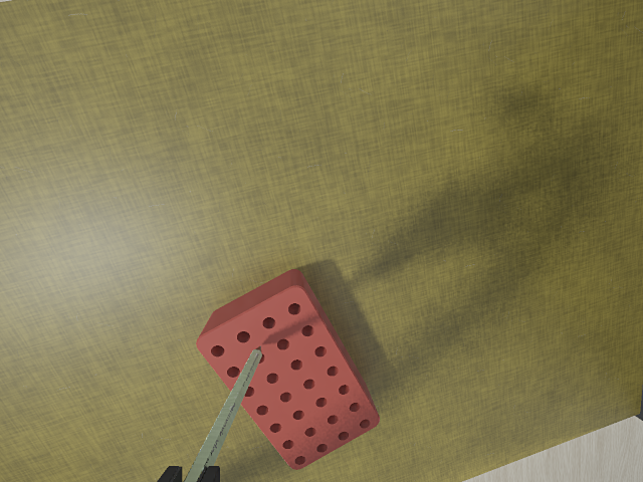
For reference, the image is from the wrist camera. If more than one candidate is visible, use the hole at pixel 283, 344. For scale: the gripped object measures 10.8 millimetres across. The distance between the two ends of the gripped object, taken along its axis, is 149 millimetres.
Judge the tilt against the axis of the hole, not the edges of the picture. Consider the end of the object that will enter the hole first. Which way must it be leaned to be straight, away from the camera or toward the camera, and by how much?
Toward the camera, 5°
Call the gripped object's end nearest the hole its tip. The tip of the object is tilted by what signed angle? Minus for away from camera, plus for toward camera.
-5°
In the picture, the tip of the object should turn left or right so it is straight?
left
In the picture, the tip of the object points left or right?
right
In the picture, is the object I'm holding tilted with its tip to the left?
No
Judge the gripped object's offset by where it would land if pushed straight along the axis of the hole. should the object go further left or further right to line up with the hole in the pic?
further right
